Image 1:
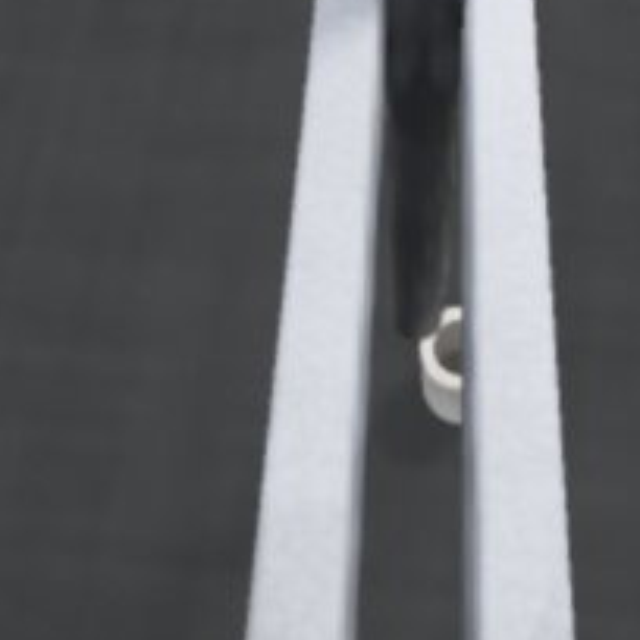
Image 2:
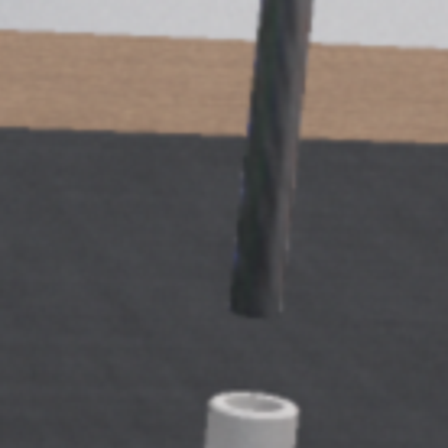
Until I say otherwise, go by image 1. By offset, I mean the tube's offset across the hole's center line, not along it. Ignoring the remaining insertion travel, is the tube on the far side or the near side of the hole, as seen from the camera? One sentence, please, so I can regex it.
It is on the far side.
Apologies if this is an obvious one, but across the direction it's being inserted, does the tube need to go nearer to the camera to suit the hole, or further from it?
nearer
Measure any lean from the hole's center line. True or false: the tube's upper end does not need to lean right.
true
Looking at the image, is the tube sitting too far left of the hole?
Yes
